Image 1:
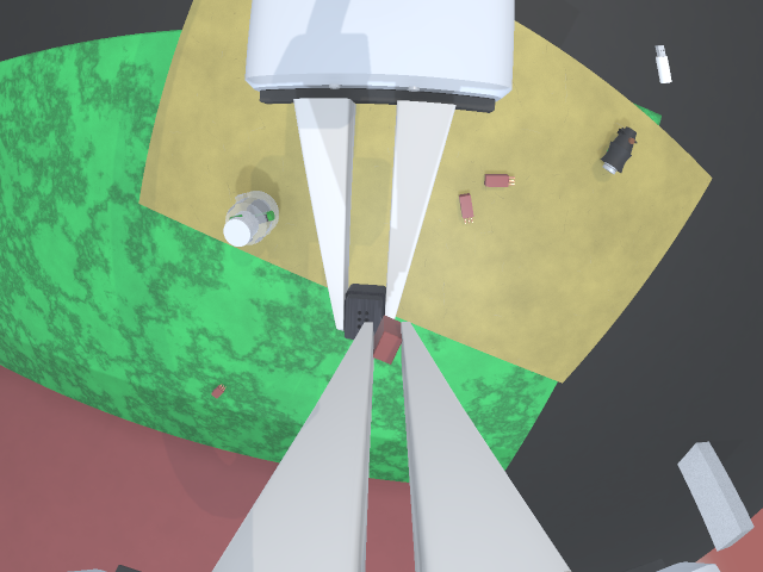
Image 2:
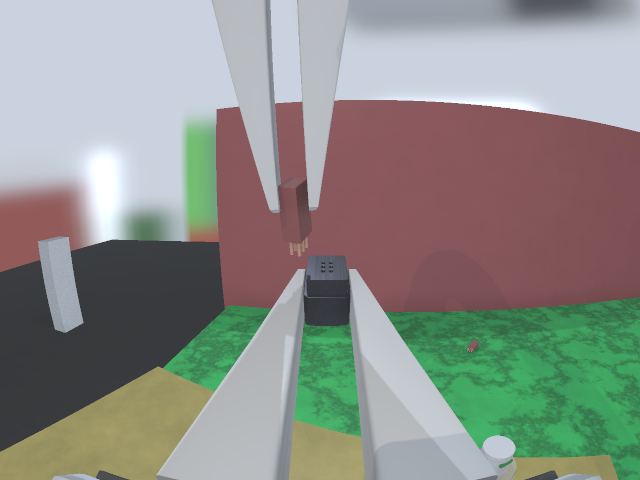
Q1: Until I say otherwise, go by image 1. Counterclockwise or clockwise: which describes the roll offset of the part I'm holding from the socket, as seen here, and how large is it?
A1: Clockwise, 20.5°.
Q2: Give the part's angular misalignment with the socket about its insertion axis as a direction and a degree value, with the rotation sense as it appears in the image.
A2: clockwise 20.5 deg
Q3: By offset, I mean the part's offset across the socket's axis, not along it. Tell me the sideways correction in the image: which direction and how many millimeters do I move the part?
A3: Left, 11.4 mm
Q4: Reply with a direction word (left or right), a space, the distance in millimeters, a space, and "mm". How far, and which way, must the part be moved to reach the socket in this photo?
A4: left 11.4 mm
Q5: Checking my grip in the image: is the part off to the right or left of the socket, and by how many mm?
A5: Right, 11.4 mm
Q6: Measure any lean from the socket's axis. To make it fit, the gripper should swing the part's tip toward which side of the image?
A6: Right
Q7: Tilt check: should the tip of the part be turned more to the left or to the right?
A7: right
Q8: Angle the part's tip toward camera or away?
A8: toward
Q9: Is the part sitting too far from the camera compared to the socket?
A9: No
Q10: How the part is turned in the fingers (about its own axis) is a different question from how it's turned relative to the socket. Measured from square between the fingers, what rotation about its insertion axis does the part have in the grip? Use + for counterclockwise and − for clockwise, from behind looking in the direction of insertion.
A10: -24.5°
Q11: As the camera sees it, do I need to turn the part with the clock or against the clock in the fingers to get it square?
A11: against
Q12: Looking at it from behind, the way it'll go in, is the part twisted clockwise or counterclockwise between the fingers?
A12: clockwise
